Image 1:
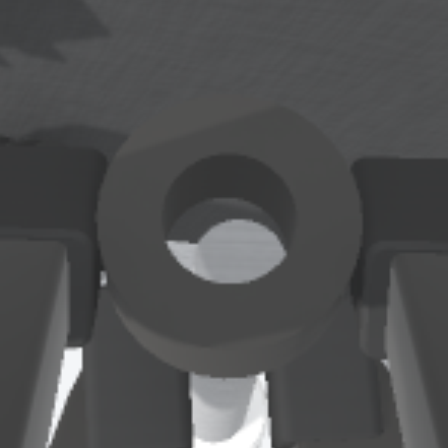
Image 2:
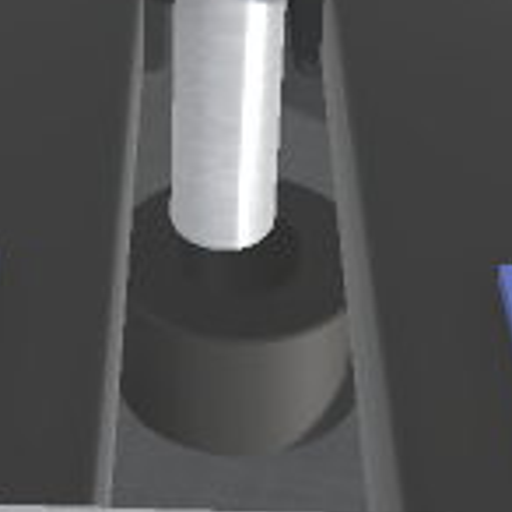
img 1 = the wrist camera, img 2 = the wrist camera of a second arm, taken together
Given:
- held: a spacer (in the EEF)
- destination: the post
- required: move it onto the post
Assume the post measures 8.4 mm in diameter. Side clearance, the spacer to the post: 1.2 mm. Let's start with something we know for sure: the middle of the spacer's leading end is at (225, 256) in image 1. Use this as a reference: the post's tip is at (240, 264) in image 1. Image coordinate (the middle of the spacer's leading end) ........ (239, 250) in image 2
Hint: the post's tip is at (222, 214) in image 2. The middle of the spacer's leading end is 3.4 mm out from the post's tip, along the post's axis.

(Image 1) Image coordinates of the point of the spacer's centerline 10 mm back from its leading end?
(228, 222)
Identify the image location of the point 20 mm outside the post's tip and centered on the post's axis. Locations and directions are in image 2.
(216, 399)
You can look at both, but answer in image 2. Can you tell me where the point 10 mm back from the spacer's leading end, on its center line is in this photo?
(238, 347)
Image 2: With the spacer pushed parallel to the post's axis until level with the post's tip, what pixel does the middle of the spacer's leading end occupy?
(240, 217)
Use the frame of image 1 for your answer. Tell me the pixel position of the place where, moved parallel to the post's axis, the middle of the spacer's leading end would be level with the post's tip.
(223, 268)
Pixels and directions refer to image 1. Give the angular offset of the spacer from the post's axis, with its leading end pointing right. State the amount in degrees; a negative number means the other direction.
1
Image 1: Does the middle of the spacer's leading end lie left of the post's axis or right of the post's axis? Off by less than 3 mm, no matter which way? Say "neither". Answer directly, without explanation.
neither
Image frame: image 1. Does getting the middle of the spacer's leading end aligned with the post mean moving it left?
No
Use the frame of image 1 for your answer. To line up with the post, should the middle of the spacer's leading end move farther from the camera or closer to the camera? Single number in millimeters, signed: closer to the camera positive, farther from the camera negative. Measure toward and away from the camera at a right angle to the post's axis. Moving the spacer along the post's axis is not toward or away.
-0.7
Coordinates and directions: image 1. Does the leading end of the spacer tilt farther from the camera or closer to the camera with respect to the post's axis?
Farther
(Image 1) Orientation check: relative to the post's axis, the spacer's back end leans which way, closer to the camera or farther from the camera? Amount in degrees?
Closer, 2°
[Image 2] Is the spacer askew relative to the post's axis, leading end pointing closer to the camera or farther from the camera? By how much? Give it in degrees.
Farther, 2°
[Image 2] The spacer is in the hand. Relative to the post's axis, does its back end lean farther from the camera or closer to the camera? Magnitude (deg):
Closer, 2°
